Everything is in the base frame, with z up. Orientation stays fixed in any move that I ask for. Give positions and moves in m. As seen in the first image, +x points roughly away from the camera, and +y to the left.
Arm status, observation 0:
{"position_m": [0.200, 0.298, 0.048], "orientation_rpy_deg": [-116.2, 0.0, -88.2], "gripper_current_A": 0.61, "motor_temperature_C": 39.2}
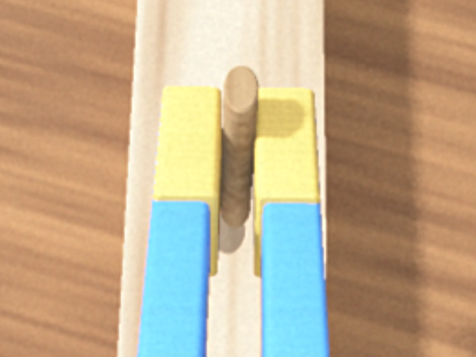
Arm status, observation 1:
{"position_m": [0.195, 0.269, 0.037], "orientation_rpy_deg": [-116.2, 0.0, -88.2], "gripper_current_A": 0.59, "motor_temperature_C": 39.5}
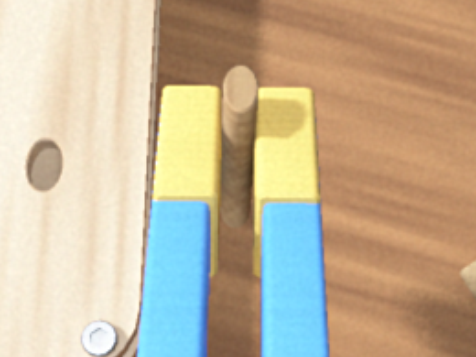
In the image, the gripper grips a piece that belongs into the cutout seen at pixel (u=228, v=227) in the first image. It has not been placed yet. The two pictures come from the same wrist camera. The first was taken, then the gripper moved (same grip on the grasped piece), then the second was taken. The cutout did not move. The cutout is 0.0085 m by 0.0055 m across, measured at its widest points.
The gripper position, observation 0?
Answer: [0.200, 0.298, 0.048]
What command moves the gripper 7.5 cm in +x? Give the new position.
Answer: [0.270, 0.269, 0.037]
